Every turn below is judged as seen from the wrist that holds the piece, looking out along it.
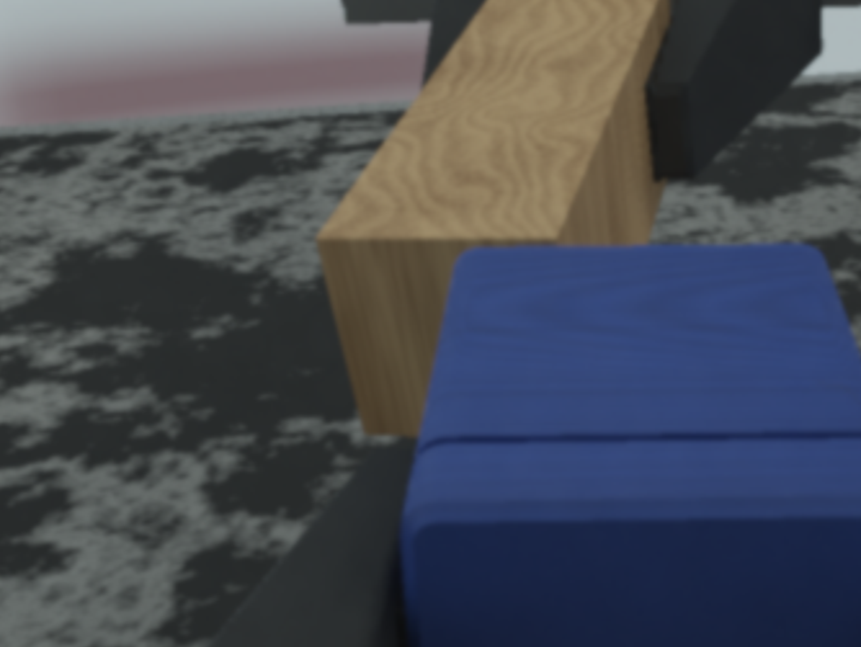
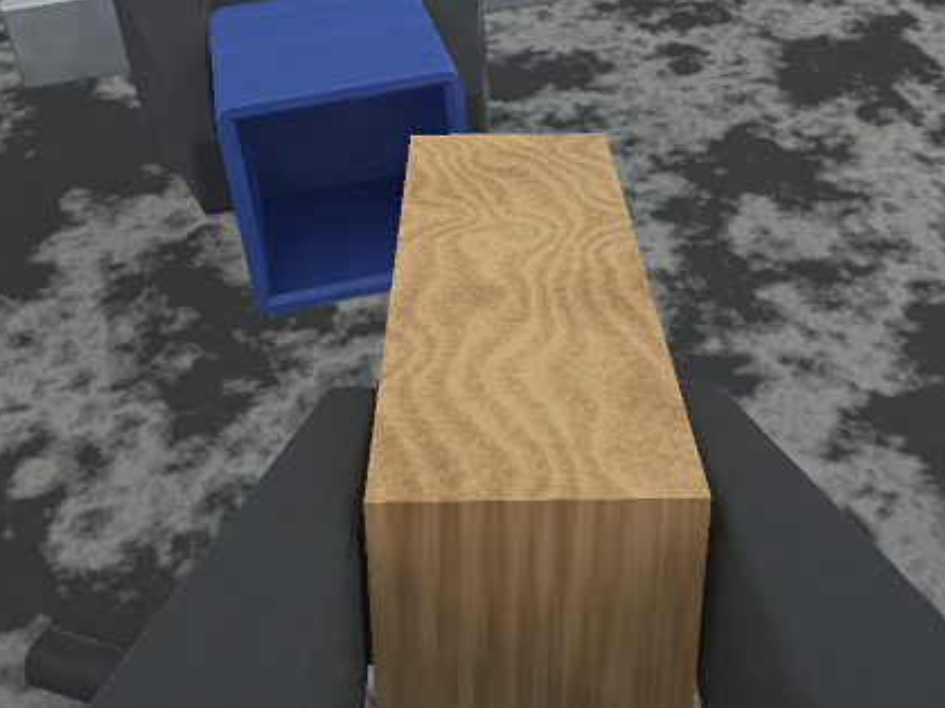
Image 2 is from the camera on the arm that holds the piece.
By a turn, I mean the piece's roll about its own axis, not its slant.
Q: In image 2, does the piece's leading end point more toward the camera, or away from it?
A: Away
